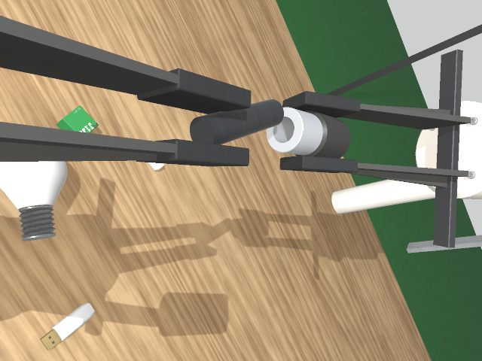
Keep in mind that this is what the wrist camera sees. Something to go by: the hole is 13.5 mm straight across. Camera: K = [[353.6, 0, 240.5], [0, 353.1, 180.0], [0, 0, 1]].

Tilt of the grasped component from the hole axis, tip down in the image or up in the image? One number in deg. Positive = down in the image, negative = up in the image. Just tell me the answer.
-17
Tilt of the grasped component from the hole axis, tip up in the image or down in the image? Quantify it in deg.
up, 17°
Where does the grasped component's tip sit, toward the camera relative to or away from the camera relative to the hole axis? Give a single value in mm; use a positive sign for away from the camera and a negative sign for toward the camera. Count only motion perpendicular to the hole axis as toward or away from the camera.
+2
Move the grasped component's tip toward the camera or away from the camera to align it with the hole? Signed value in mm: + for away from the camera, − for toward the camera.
-2
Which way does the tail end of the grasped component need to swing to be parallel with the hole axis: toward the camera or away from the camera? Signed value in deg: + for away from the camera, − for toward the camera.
+9
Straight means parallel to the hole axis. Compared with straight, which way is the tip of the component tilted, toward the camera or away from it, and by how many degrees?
Away from the camera, 9°
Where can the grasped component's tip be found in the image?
(272, 112)
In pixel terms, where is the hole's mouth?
(283, 129)
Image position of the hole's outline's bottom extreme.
(280, 142)
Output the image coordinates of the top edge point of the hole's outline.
(286, 116)
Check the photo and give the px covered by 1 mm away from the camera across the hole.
1.6
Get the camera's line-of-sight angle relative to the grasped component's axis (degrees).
35°
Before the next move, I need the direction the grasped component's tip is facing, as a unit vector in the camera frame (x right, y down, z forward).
[0.62, -0.30, 0.73]
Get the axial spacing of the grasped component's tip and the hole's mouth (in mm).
9 mm
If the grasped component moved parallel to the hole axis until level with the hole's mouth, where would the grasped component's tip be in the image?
(283, 115)
